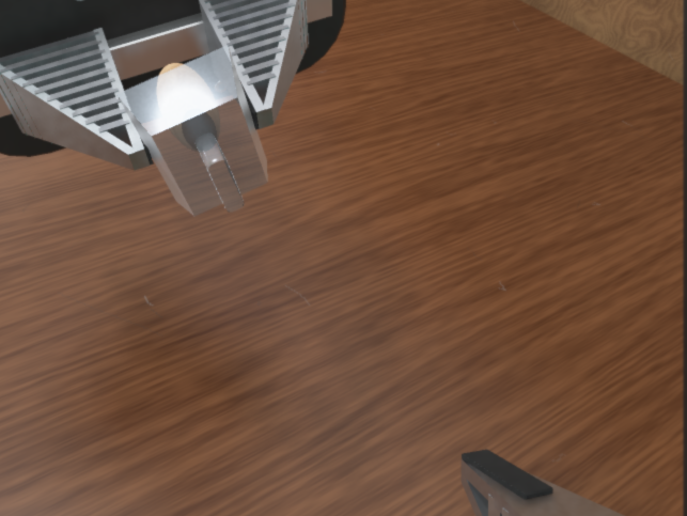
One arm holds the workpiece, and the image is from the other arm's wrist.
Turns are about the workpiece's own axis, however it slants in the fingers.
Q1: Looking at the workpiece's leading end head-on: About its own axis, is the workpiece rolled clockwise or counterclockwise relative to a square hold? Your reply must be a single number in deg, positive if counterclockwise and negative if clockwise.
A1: 8
